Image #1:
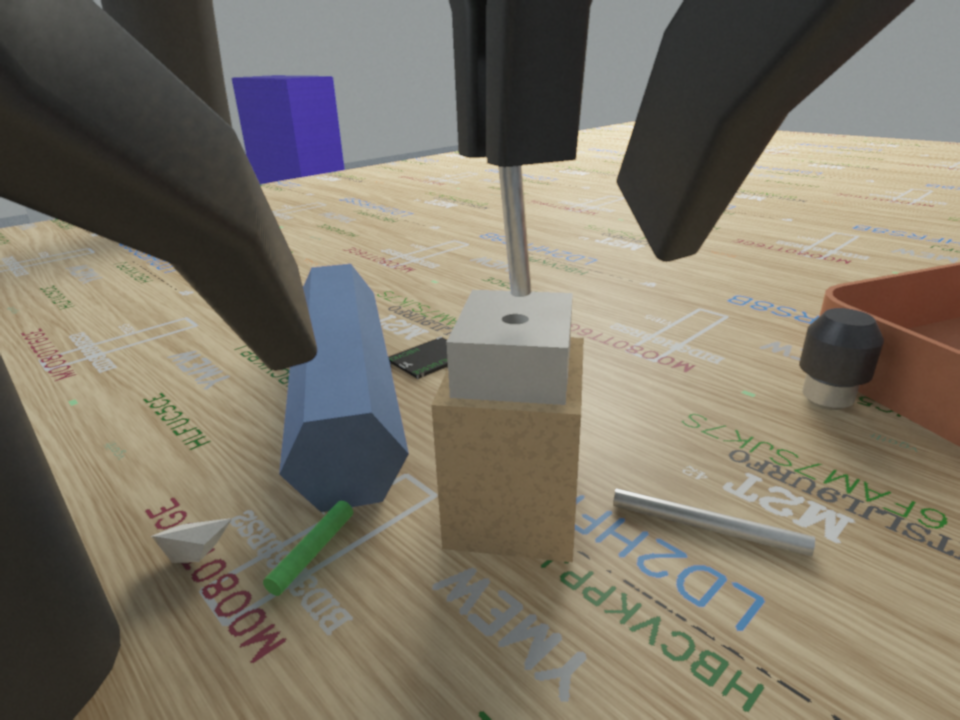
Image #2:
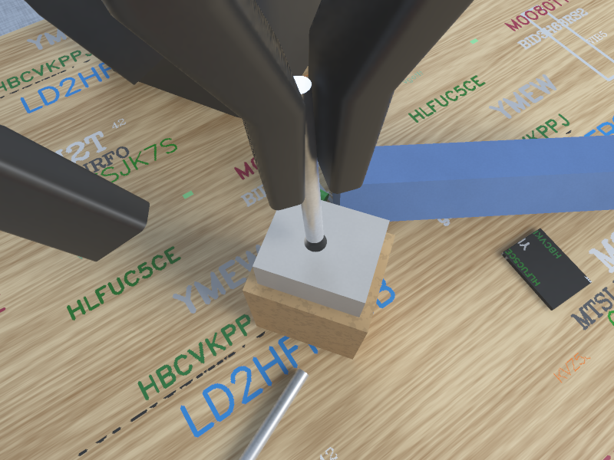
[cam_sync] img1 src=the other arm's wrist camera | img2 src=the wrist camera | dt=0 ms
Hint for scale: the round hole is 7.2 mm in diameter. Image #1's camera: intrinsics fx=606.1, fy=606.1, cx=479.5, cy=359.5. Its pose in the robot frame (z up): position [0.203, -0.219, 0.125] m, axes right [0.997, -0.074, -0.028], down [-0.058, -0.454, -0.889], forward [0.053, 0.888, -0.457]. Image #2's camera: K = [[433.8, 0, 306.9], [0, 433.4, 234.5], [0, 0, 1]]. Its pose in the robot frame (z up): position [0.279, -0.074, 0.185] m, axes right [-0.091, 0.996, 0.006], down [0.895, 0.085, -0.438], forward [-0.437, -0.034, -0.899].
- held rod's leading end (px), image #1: (521, 292)
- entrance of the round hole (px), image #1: (515, 319)
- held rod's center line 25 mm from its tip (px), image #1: (512, 194)
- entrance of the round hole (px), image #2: (315, 241)
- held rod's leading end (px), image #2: (314, 235)
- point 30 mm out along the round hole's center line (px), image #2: (318, 190)
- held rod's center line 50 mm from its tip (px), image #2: (299, 101)
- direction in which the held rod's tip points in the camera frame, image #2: [0.07, 0.53, 0.85]
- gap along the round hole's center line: 7.4 mm
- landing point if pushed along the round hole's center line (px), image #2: (314, 245)
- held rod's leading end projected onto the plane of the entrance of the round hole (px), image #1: (521, 319)
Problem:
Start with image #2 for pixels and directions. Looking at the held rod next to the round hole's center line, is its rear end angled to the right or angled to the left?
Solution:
left
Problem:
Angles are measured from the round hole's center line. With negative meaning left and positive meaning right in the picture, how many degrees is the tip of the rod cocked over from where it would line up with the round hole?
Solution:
5°
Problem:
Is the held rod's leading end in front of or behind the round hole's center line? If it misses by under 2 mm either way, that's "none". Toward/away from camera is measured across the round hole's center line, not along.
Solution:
none
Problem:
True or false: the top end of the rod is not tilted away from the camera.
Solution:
False
